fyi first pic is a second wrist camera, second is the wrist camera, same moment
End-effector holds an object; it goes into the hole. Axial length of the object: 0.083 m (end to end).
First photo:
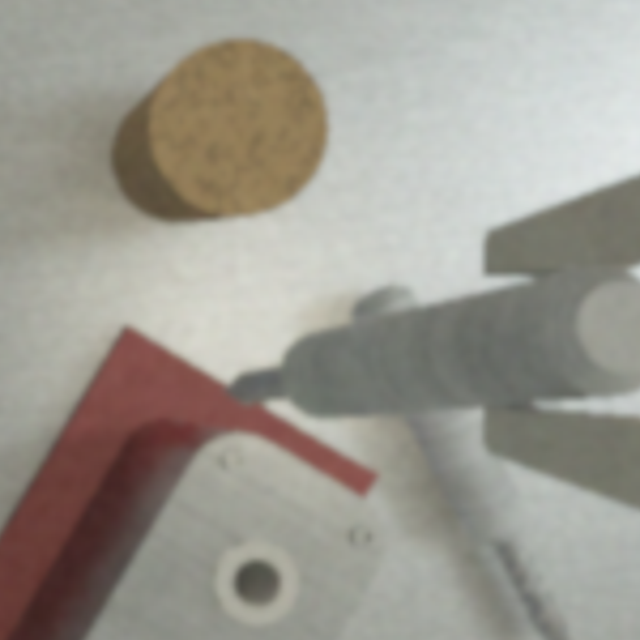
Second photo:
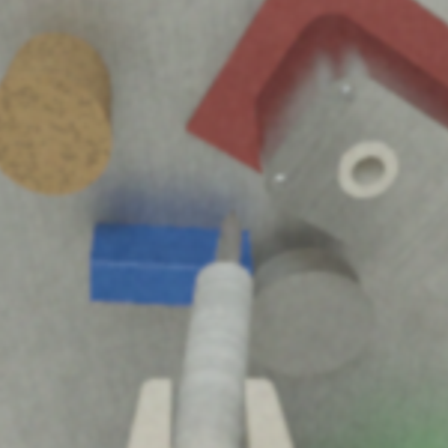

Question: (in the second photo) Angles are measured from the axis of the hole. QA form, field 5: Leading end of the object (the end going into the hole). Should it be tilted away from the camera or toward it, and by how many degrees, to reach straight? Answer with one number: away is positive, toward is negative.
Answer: -3°
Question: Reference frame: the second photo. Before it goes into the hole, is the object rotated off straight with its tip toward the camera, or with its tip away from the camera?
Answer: It's rotated with its tip away from the camera.
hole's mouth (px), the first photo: (257, 583)
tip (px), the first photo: (226, 390)
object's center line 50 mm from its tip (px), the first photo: (404, 362)
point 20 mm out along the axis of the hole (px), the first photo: (314, 612)
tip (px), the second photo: (233, 209)
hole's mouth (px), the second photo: (368, 171)
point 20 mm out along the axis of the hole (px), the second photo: (382, 217)
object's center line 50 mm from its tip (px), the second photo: (217, 343)
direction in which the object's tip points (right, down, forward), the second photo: [0.11, -0.71, 0.70]
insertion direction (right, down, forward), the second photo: [0.00, -0.73, 0.69]
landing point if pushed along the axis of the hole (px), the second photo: (232, 198)
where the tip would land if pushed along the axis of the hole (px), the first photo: (213, 389)
